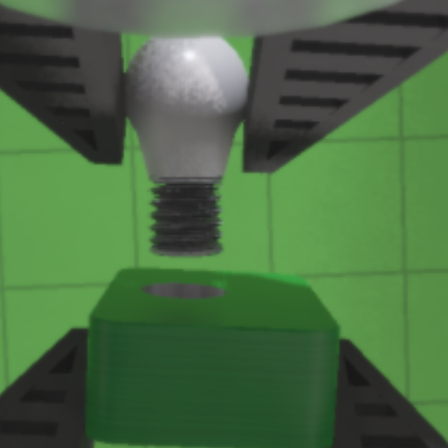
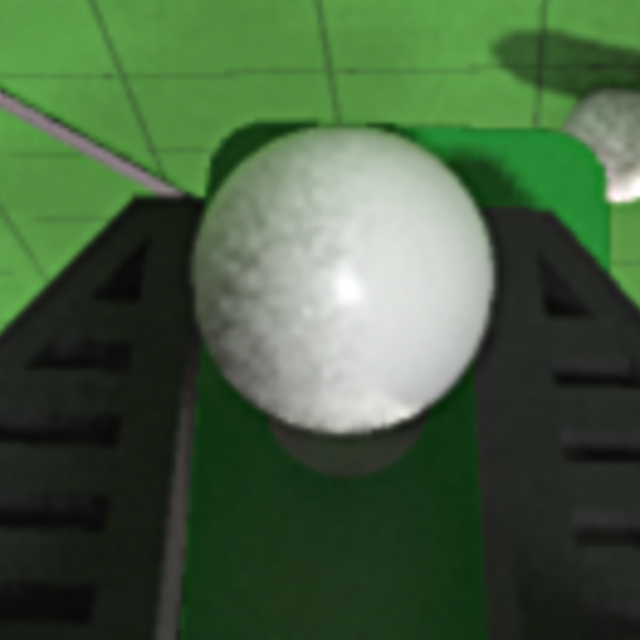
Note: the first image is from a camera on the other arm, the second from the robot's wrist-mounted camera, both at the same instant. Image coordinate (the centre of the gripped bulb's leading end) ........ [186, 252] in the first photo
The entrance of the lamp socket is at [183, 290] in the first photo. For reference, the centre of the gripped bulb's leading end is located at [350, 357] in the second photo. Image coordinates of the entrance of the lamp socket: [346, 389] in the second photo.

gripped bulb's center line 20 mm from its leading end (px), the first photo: [185, 123]
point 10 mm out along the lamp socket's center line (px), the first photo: [186, 226]
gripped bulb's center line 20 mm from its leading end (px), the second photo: [344, 293]
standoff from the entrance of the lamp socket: 5.8 mm
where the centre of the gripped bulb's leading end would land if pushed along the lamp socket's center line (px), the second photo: [349, 373]
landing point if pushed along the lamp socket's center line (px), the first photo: [184, 289]

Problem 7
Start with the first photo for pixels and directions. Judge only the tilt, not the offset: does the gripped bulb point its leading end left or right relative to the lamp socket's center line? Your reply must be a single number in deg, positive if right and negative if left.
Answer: 3

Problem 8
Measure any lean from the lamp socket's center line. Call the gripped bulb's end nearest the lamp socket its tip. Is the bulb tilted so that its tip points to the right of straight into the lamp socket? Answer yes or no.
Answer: yes

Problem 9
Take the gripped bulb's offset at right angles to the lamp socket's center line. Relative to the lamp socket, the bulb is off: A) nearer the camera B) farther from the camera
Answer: B

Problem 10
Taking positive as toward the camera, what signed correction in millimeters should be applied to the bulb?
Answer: +1.3 mm
